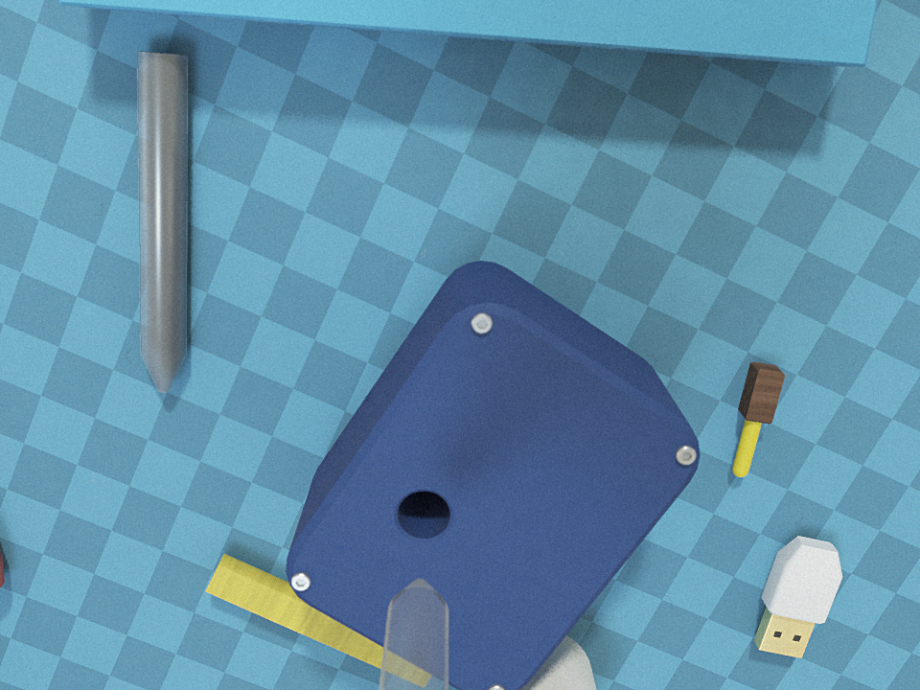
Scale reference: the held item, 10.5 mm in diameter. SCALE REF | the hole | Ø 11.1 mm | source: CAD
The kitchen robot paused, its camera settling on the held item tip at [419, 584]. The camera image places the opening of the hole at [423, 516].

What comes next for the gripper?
It's lined up and straight, so guide it straight in.
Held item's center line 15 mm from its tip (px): [417, 632]
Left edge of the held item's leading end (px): [412, 584]
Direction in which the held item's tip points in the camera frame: [-0.01, -0.29, 0.96]
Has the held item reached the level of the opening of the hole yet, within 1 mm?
No
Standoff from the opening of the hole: 26.5 mm
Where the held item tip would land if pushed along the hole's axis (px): [423, 517]
